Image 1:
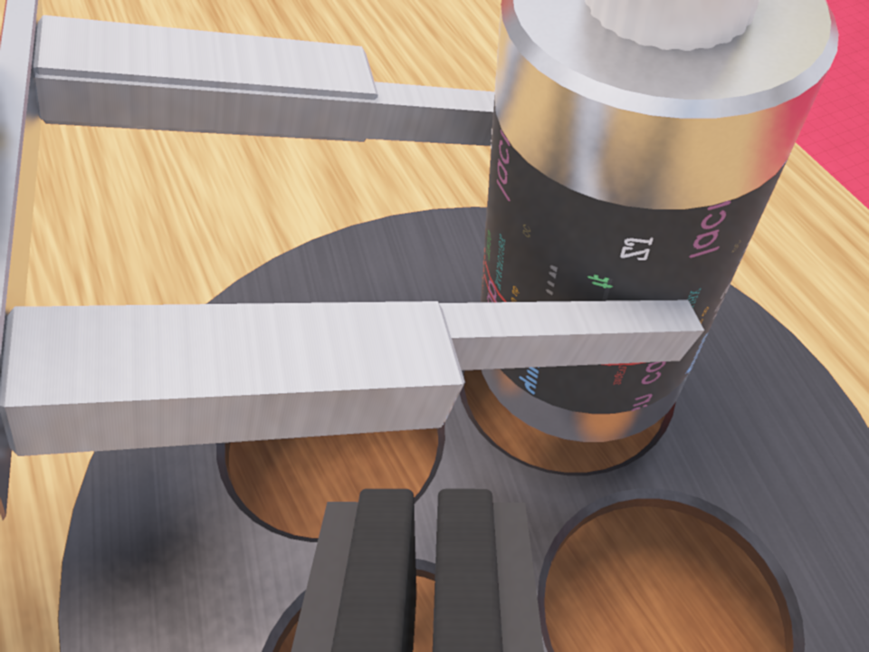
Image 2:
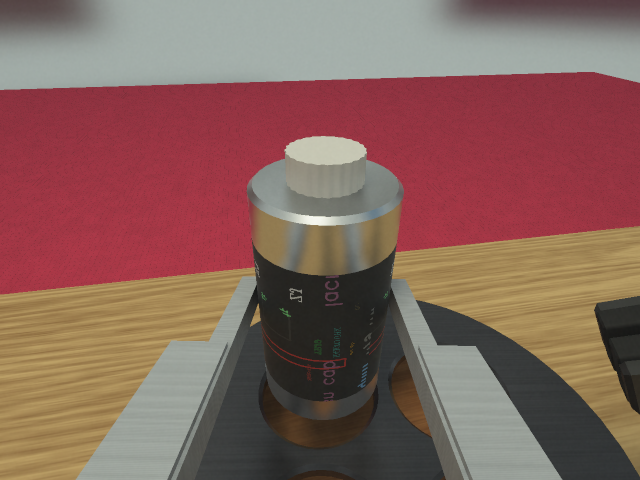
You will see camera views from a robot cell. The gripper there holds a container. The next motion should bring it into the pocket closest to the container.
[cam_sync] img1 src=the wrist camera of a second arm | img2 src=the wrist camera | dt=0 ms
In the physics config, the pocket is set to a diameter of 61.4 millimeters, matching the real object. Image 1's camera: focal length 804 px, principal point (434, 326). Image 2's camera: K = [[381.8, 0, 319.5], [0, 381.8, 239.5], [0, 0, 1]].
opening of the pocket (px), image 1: (565, 376)
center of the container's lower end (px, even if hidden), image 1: (580, 354)
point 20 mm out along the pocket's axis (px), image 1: (575, 337)
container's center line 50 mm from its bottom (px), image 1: (610, 233)
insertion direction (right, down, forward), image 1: [0.00, 0.59, 0.81]
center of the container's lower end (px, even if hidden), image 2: (322, 370)
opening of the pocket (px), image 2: (318, 389)
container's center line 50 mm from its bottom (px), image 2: (323, 300)
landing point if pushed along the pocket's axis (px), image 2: (321, 386)
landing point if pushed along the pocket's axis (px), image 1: (573, 380)

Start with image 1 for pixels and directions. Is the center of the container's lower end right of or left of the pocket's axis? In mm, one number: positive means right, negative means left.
+2

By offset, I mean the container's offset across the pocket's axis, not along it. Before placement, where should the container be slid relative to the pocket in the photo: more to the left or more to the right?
It should be slid more to the left.

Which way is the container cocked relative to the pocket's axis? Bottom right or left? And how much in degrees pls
0°

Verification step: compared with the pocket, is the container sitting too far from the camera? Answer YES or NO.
NO

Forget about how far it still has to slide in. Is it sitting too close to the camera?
Yes

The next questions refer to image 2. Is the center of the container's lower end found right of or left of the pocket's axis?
right

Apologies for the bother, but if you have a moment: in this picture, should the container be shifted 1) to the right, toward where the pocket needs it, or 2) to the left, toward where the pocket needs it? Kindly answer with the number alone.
2
